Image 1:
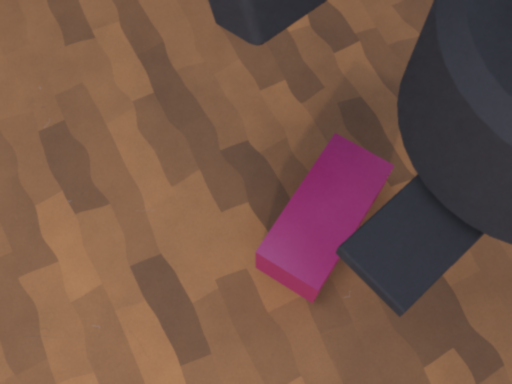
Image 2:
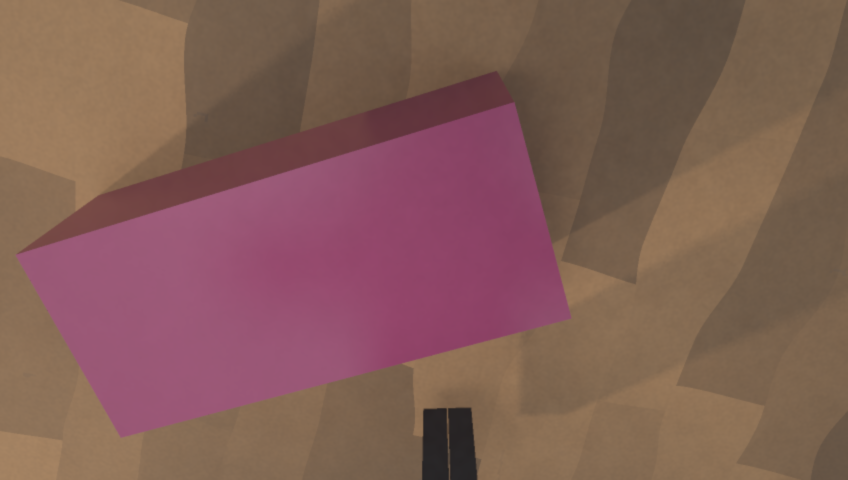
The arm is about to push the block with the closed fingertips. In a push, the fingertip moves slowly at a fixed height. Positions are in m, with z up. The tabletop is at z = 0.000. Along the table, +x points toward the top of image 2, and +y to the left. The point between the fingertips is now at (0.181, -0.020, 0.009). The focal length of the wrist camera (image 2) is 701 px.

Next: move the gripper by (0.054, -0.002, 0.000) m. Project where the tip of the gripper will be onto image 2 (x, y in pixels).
(466, 151)

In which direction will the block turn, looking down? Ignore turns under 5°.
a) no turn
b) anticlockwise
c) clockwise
b

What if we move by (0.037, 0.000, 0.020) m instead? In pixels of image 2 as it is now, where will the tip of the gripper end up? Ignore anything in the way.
(456, 320)

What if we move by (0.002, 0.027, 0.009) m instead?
(288, 475)

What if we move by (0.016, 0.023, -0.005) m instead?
(318, 354)
